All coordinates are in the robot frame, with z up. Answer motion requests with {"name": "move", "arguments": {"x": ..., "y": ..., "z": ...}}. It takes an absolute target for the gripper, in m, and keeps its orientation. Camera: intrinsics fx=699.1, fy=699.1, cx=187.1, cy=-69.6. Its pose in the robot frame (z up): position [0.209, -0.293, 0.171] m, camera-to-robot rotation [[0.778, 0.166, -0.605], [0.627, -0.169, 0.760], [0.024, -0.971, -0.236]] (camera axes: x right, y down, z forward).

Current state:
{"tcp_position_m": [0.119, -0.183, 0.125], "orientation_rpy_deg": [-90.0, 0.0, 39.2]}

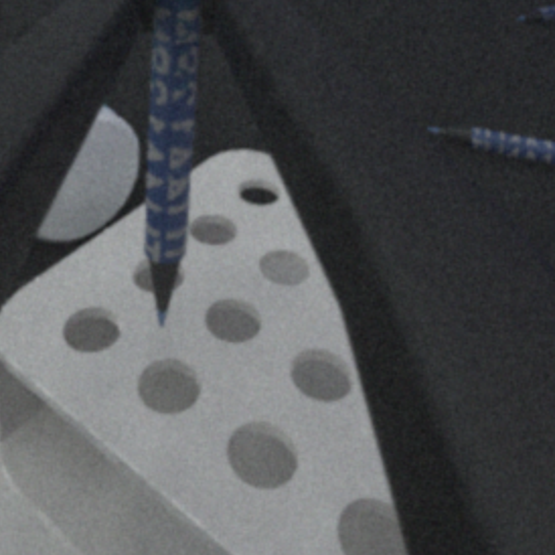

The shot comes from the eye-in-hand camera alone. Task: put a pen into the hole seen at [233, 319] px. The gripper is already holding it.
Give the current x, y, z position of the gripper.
[0.119, -0.183, 0.125]
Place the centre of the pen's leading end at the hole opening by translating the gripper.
{"name": "move", "arguments": {"x": 0.130, "y": -0.170, "z": 0.124}}
